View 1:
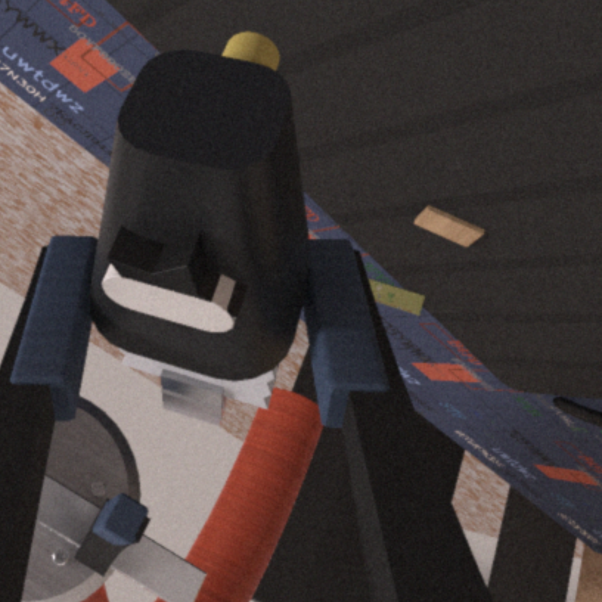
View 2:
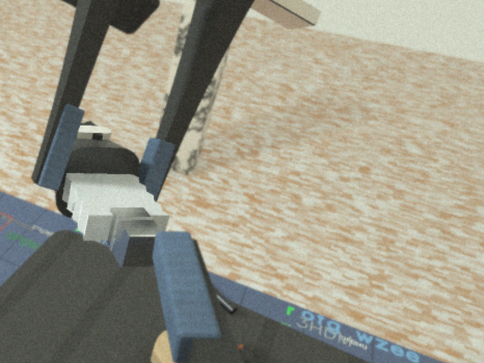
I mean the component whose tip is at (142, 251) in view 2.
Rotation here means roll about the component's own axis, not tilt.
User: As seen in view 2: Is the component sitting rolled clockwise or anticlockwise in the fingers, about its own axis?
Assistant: anticlockwise

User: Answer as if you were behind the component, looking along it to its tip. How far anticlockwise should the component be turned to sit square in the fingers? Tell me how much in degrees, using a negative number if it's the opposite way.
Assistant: 16.7

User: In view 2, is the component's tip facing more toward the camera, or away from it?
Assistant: toward
